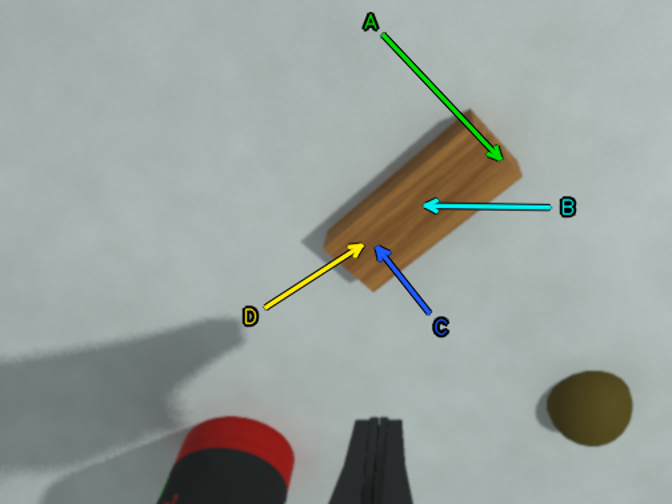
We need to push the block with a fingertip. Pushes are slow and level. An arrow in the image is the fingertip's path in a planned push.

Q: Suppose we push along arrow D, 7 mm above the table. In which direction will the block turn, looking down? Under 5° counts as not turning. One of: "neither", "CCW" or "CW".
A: neither
